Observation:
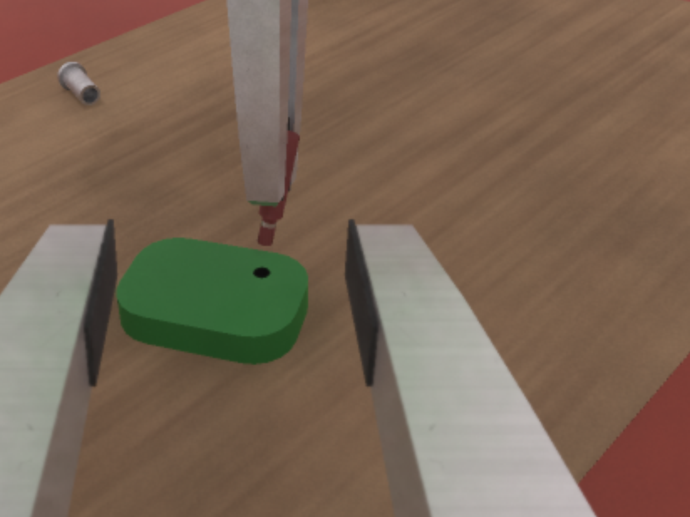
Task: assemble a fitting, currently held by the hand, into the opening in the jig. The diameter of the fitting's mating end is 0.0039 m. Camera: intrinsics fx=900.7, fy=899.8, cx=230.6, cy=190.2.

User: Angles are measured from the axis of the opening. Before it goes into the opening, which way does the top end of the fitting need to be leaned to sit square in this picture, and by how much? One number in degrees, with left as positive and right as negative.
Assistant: 12.2°

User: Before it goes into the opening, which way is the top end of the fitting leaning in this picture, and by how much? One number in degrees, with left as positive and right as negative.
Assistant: -12.2°

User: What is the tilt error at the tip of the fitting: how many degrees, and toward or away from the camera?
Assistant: 9.8° toward the camera

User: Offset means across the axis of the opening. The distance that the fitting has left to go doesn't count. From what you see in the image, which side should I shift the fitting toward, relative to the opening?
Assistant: The left

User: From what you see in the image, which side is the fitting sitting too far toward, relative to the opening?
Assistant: The right

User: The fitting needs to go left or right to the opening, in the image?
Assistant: Left

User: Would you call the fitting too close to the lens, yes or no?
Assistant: No

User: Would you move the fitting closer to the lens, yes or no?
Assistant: Yes

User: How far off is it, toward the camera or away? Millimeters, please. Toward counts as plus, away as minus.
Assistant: -1.6 mm
